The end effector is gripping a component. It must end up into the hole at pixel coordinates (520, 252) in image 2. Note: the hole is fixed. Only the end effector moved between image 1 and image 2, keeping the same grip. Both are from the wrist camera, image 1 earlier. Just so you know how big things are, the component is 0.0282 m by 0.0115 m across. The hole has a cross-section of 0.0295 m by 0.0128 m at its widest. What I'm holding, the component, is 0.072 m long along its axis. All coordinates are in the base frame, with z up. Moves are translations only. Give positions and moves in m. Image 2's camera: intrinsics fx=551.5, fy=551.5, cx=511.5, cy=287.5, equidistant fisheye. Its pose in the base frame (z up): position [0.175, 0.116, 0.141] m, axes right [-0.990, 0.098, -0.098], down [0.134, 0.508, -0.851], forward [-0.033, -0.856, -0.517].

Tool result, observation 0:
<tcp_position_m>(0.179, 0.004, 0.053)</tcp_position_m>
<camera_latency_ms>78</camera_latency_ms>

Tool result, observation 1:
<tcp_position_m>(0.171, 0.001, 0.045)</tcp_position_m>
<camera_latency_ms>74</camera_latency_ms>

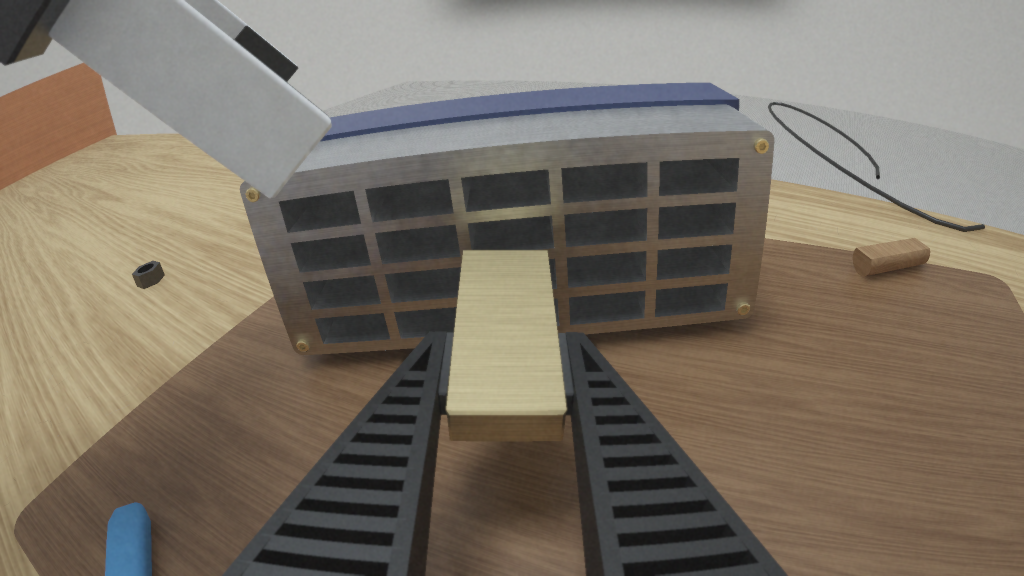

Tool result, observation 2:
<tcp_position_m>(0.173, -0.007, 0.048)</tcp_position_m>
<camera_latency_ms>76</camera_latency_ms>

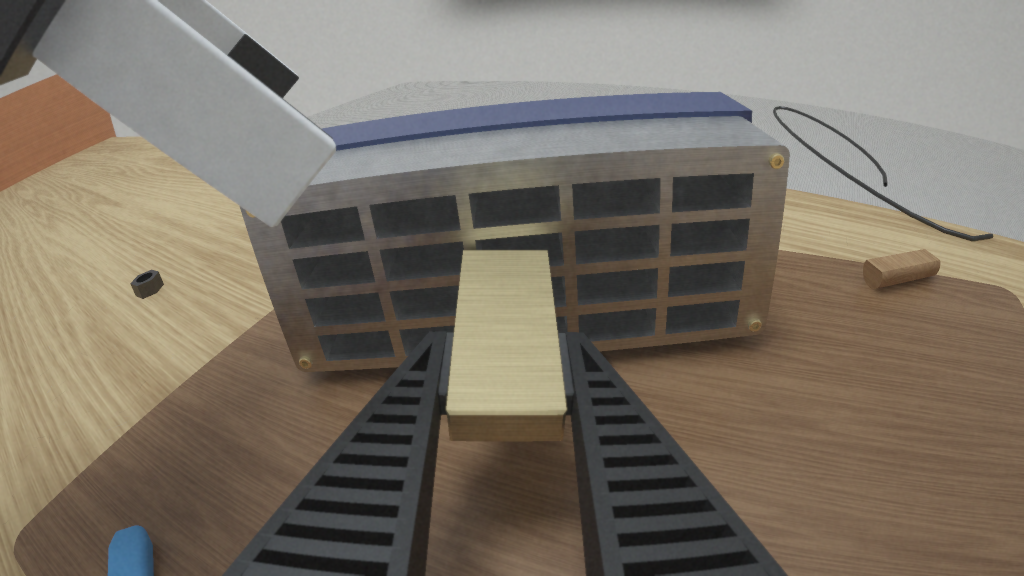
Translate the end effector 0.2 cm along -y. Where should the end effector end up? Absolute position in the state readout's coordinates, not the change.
(0.173, -0.009, 0.048)
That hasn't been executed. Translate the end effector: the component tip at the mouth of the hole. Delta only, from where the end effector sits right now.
(-0.006, -0.002, 0.002)
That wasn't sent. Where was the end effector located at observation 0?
(0.179, 0.004, 0.053)
